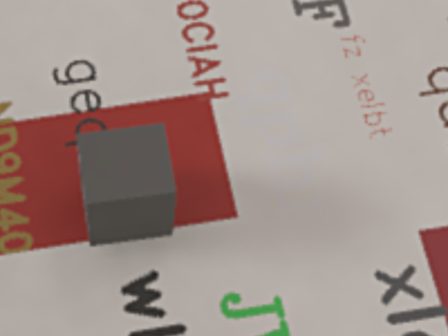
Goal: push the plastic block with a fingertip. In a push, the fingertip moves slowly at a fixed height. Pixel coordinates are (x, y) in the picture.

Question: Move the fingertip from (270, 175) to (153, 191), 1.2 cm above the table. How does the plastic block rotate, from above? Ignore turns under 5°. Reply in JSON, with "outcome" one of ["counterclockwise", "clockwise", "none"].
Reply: {"outcome": "none"}
